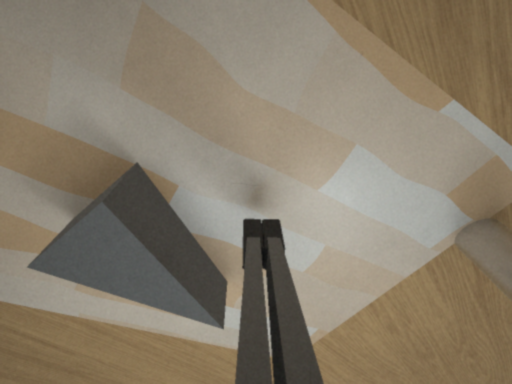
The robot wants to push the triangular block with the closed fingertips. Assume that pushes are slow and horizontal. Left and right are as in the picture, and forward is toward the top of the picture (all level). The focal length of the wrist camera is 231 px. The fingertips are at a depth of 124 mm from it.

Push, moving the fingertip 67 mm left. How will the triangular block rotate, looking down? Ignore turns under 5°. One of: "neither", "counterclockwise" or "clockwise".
counterclockwise

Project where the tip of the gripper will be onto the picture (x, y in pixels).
(133, 232)

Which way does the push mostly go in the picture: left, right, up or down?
left

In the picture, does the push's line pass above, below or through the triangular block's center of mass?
Above it

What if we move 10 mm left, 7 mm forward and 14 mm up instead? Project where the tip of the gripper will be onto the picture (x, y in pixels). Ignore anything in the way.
(240, 239)
